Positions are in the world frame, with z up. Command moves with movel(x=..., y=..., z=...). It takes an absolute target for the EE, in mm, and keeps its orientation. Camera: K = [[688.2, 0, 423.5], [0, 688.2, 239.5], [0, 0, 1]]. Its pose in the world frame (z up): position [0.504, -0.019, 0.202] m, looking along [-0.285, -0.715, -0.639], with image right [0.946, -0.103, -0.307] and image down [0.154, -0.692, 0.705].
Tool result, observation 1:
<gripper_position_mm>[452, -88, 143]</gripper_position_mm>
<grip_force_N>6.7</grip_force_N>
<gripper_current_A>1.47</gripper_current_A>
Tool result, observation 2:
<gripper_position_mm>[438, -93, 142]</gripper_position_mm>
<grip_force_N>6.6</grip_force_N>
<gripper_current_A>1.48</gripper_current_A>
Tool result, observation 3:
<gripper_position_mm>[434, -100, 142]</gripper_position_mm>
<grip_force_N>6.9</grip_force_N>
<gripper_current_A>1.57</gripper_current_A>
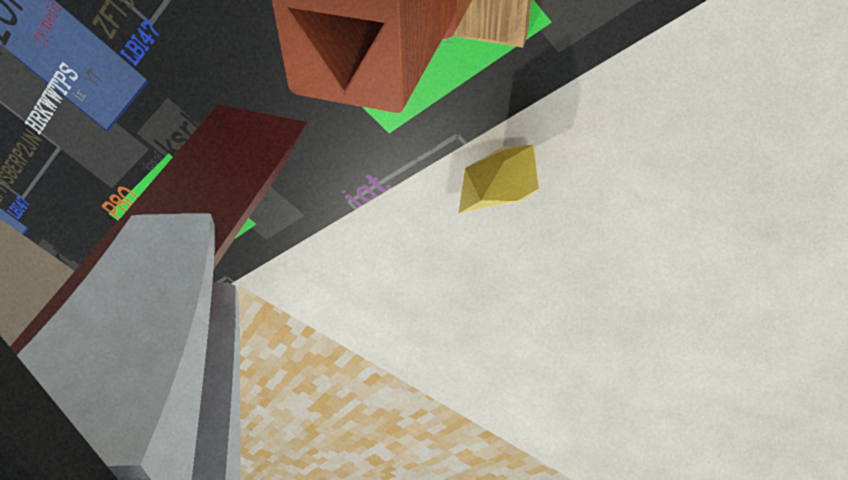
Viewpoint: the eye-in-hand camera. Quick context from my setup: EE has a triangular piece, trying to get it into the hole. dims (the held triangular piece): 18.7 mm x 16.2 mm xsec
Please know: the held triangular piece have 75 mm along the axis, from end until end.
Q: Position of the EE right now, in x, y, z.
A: [434, -100, 142]
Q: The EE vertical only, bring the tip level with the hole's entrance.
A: movel(x=434, y=-100, z=108)
